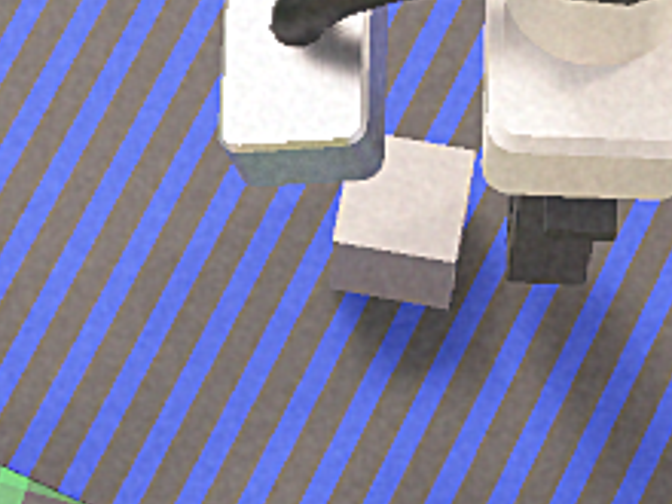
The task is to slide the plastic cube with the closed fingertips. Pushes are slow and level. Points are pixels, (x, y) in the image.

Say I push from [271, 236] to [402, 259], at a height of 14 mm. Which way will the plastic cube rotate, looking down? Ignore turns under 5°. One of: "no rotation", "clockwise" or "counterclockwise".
counterclockwise
